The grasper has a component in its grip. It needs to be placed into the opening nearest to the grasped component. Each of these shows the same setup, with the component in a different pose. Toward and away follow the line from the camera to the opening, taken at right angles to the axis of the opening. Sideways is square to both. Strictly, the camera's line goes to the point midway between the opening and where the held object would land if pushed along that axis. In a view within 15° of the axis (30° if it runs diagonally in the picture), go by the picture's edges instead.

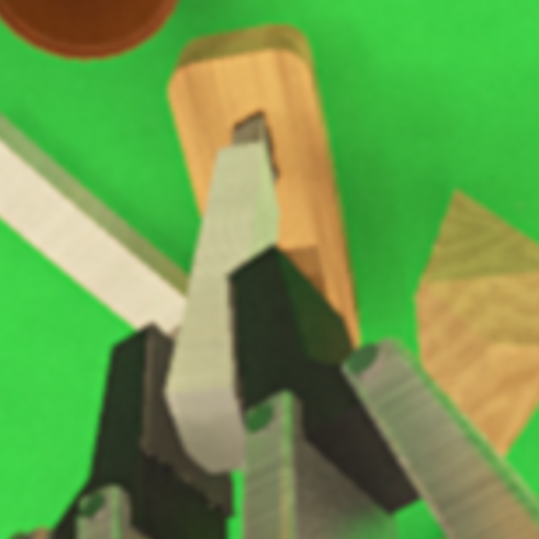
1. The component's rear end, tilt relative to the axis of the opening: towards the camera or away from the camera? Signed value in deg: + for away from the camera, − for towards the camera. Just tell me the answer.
0
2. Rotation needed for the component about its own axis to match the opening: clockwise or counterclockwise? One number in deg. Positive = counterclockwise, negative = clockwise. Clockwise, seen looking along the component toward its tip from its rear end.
0
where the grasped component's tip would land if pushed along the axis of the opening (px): (254, 147)

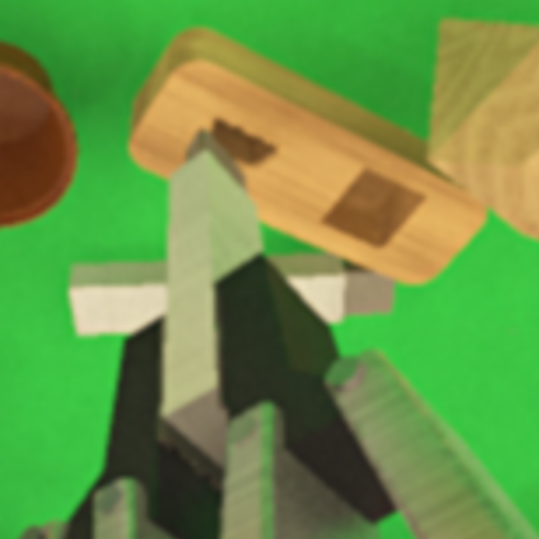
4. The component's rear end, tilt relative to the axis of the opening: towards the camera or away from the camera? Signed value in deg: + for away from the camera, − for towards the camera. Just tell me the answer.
-7
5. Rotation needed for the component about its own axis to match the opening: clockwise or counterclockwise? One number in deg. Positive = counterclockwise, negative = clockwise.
+22
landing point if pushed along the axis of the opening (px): (212, 156)

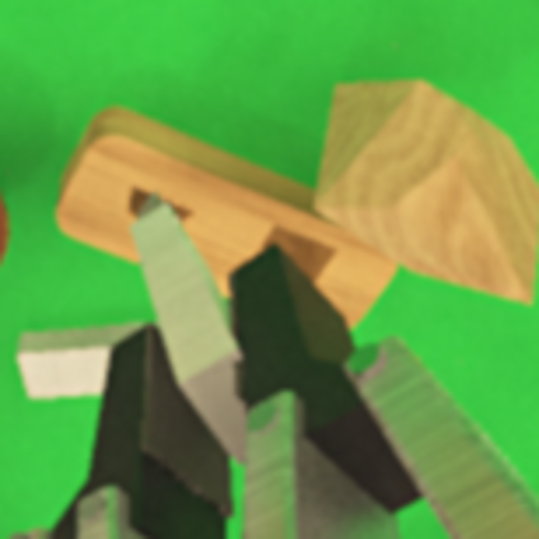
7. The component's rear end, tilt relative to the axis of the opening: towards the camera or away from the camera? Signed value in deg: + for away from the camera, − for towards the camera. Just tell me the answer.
-15
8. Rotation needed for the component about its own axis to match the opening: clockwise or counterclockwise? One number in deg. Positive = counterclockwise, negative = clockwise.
+34
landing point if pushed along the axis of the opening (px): (159, 195)

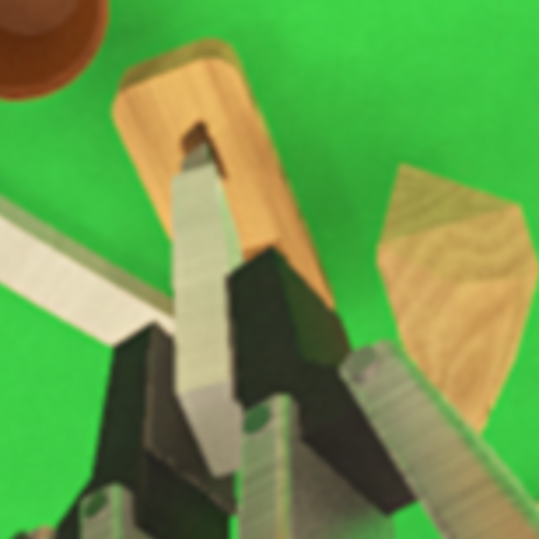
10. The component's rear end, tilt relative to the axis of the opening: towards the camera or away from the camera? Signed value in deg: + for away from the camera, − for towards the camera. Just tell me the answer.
-1
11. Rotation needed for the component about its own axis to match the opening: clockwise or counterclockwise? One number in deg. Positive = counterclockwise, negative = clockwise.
+4
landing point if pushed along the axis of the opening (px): (202, 155)

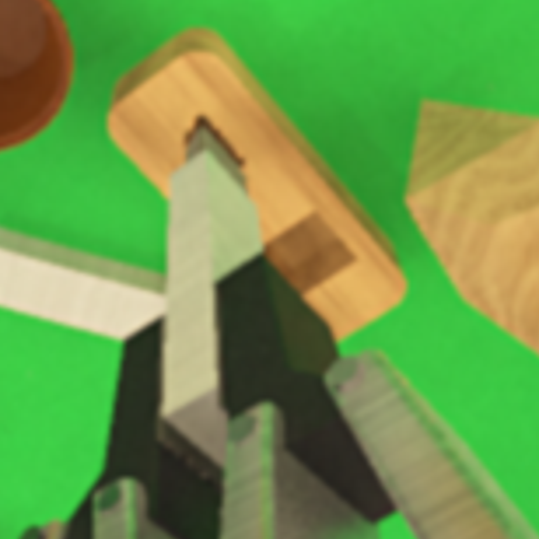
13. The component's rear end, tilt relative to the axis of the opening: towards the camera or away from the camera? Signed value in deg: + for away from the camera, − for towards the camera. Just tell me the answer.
0
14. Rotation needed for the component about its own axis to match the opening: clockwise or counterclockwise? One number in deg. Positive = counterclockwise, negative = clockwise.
0
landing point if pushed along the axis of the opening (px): (211, 150)

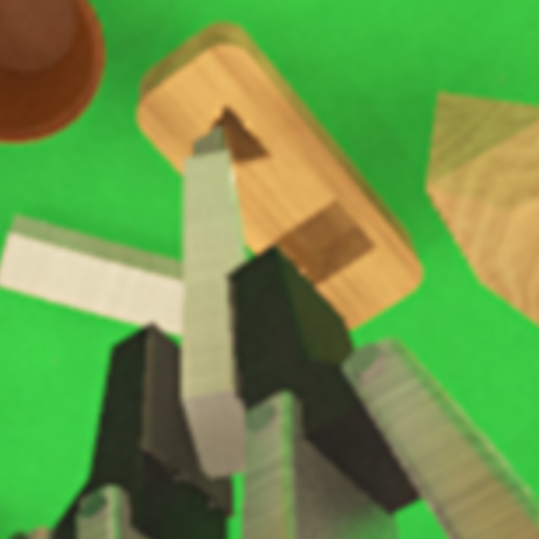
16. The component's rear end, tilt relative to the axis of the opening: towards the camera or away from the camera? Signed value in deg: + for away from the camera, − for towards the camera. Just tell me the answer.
0
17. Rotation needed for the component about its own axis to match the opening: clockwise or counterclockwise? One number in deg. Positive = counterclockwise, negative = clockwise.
+28
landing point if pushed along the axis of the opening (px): (210, 136)

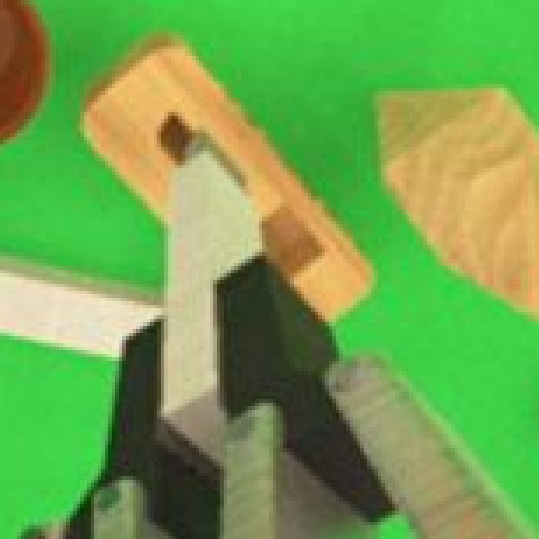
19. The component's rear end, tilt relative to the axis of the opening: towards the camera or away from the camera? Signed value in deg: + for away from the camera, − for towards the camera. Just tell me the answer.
+3
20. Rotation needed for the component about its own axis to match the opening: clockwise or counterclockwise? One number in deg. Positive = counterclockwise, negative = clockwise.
0
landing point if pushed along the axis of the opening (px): (204, 141)

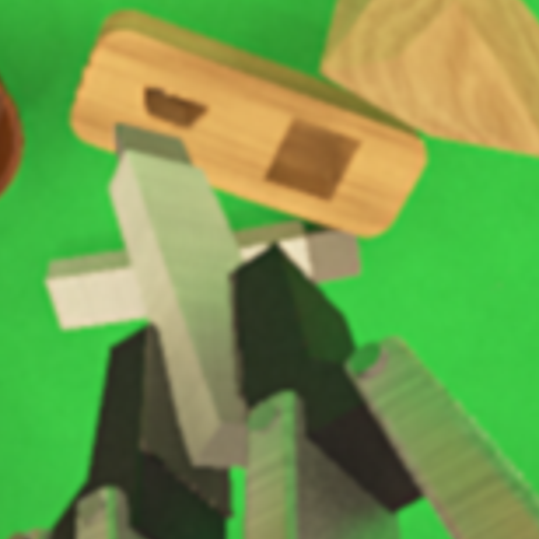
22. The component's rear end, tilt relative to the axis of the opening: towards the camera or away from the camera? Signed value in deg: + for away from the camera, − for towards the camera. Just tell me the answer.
+5
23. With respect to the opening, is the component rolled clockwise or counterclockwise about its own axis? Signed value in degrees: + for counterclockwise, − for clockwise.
-1
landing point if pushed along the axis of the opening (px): (147, 102)
